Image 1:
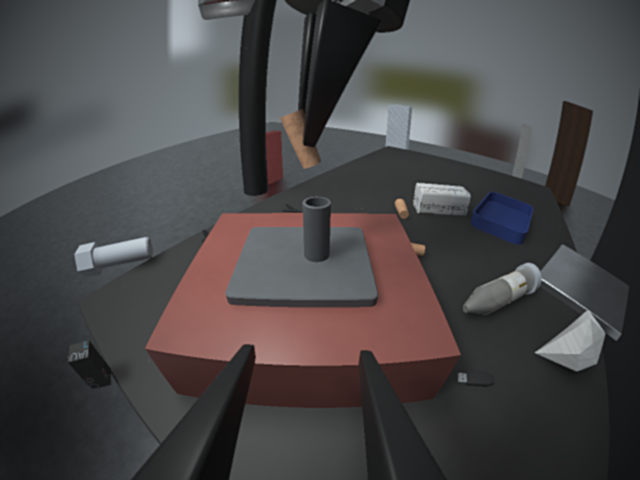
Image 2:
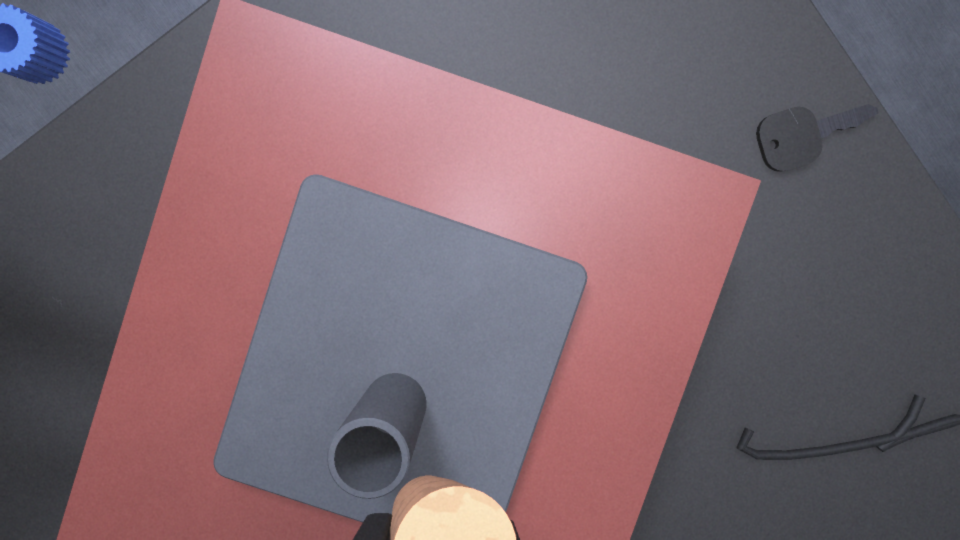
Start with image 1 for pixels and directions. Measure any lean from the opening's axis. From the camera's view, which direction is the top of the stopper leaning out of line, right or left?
Left
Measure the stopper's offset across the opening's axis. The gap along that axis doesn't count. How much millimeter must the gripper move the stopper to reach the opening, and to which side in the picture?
3.1 mm to the right
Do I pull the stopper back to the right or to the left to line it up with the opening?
right
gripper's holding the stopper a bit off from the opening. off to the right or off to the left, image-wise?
to the left
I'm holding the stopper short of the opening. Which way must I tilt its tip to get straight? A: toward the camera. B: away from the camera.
B
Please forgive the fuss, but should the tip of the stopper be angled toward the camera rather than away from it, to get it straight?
No
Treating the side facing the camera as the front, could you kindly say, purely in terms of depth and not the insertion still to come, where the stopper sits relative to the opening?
Behind it
